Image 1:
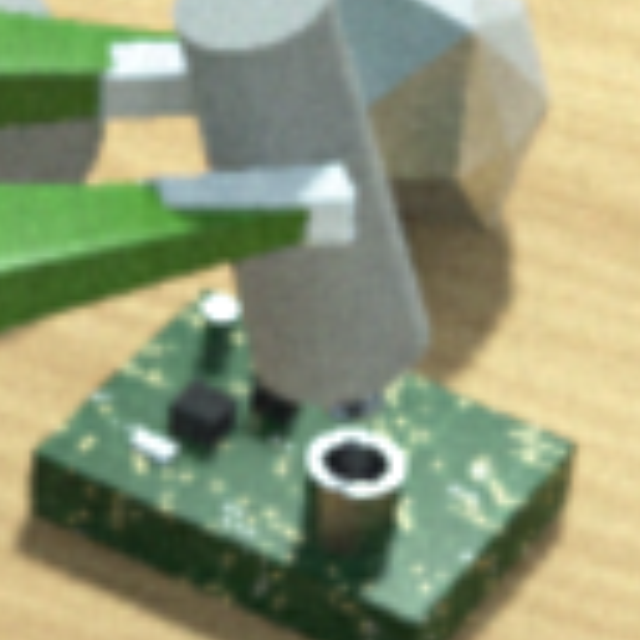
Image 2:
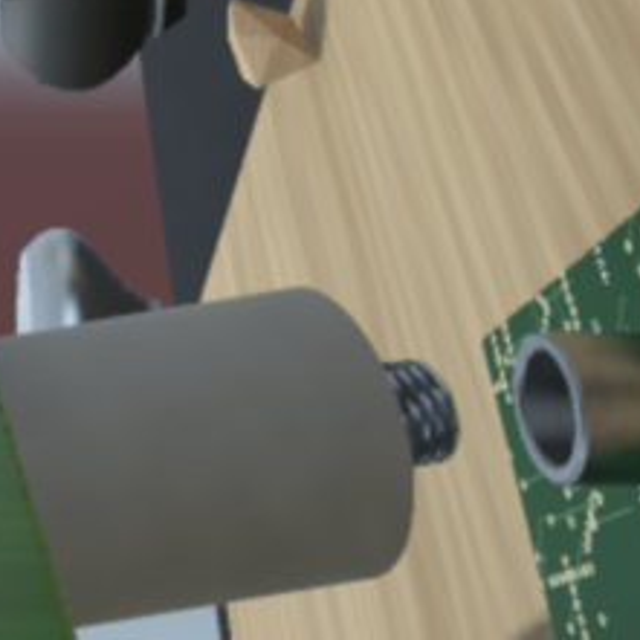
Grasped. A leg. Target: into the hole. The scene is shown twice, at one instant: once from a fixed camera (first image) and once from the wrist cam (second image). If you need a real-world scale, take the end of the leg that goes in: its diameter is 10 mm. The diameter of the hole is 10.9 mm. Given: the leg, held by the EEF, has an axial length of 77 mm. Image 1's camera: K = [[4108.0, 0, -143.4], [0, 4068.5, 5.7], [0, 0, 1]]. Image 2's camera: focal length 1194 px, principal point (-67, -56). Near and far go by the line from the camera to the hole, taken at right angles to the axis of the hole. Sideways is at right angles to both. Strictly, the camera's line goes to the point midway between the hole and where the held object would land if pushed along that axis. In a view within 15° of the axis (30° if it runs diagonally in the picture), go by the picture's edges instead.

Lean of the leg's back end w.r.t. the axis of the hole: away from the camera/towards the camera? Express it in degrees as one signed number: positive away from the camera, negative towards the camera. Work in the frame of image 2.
-14
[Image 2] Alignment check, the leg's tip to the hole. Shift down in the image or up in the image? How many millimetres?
0 mm
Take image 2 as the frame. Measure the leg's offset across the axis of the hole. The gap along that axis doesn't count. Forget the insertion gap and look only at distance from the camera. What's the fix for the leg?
Move it away from the camera.
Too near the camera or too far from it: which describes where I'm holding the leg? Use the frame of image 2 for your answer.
Too near the camera.
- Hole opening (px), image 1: (356, 462)
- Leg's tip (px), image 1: (354, 401)
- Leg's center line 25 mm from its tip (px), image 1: (322, 276)
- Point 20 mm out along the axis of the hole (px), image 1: (369, 357)
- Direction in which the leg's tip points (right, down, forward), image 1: [0.26, 0.78, 0.57]
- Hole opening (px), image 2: (545, 406)
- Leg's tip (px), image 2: (427, 409)
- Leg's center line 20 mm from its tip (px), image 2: (247, 440)
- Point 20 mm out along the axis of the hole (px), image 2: (344, 403)
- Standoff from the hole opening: 12 mm
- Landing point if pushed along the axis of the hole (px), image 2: (553, 411)
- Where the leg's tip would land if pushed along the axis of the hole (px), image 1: (347, 464)
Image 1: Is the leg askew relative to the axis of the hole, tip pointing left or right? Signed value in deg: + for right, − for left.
16
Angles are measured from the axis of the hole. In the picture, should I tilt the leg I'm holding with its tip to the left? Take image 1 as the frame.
Yes
